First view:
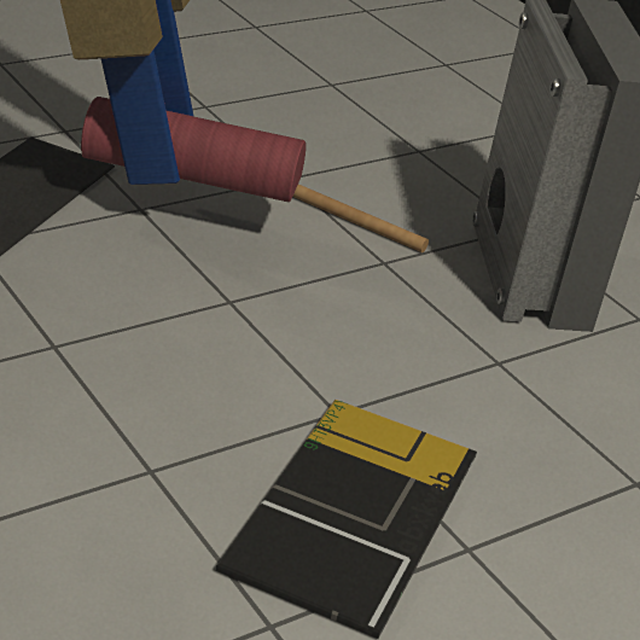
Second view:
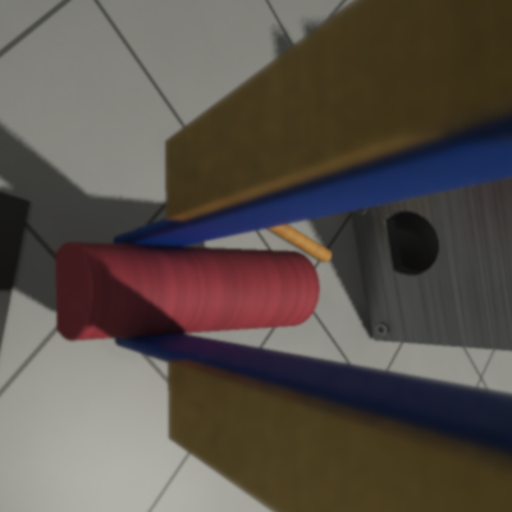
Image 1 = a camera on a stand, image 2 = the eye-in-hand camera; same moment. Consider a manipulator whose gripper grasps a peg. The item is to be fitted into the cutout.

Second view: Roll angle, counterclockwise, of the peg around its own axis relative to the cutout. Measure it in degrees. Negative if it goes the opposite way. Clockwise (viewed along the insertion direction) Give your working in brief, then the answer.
Across its tip, its midline runs from (289, 252) to (290, 324)
Matched to the cutout, that would run from (289, 252) to (290, 324)
So it's rolled about 0°
=> 0

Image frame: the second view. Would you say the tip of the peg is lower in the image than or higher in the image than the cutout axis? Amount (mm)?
Higher, 0.6 mm

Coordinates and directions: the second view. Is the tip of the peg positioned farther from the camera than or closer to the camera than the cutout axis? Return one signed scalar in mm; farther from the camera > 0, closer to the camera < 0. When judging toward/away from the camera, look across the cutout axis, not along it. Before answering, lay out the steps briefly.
The second view: tip at (290, 288), cutout at (406, 243)
The first view: tip at (298, 173), cutout at (495, 203)
Let g be the gap along the axis, d the offset away from the second view's camera, and s the offset downward in the second view
s ≈ -0.6 mm
In the second view it looks 32.5 mm out along the axis: 0.55 g + 0.83 d = 32.5
In the first view it looks 63.8 mm out along the axis: 0.97 g + 0.06 d - 0.25 s = 63.8
Solving: g = 65.9 mm, d = -4.5 mm
=> -4.5

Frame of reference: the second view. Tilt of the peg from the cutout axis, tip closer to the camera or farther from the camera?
Farther
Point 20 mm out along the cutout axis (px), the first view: (435, 198)
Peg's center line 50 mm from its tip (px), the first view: (151, 141)
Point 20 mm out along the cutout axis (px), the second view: (372, 257)
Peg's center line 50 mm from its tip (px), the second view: (146, 290)
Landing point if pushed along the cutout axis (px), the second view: (416, 237)
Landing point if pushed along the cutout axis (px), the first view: (497, 189)
